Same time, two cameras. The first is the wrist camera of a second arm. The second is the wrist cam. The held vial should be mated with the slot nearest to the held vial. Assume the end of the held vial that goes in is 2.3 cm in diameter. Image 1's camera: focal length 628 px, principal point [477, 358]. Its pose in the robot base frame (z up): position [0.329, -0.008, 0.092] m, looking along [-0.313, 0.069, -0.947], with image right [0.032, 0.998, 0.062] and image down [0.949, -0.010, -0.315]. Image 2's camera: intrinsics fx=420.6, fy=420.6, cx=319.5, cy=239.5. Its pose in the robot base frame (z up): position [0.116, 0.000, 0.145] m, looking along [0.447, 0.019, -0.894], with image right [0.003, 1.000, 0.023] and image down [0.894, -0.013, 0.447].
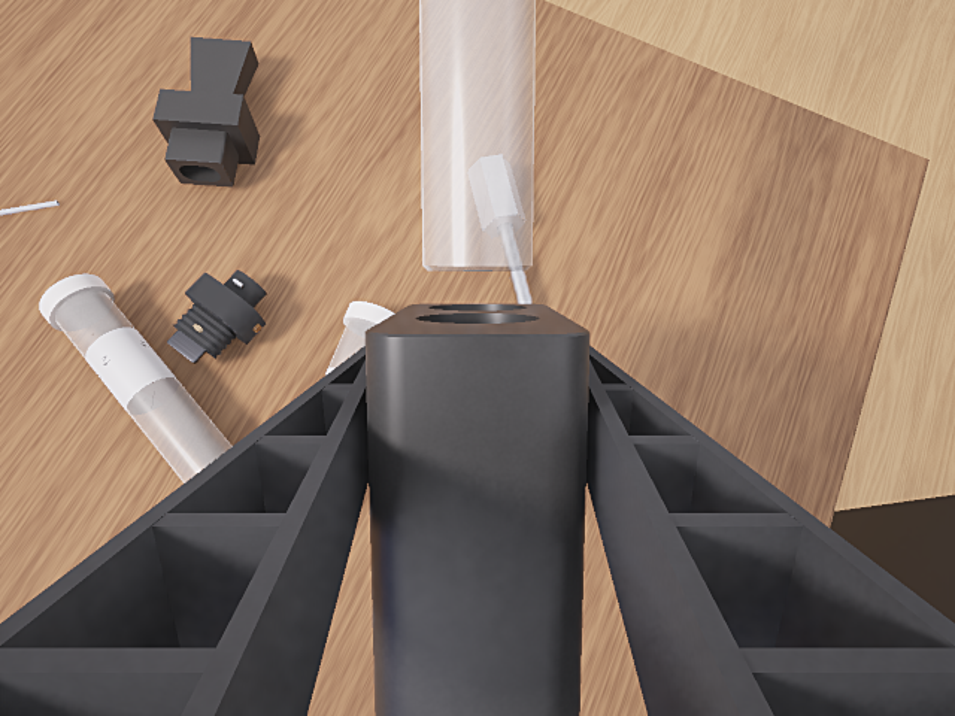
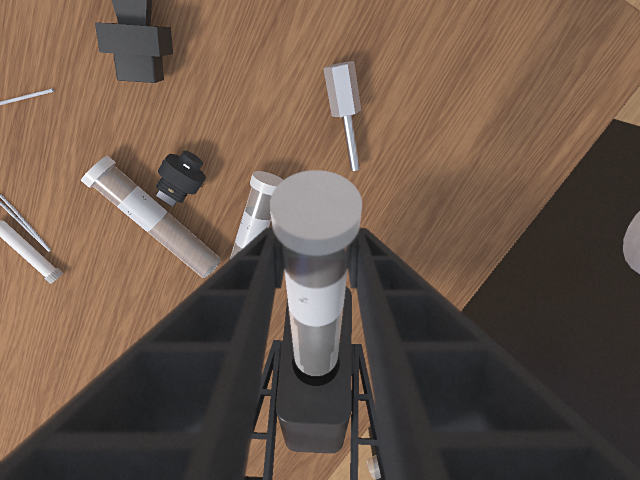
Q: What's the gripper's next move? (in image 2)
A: It's lined up and straight, so push it straight in.
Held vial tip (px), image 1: [477, 270]
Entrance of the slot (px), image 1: [477, 317]
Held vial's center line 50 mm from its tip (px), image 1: [477, 15]
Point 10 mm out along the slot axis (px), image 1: [477, 270]
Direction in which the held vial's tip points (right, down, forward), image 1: [0.00, 0.99, 0.15]
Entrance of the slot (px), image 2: [316, 362]
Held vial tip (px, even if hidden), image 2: [316, 355]
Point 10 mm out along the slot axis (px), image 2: [316, 355]
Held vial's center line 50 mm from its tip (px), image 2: [316, 311]
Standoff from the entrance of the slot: 9.9 mm
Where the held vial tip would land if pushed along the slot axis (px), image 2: [316, 362]
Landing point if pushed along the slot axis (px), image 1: [477, 317]
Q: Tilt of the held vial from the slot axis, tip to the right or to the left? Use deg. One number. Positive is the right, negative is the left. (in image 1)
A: 0
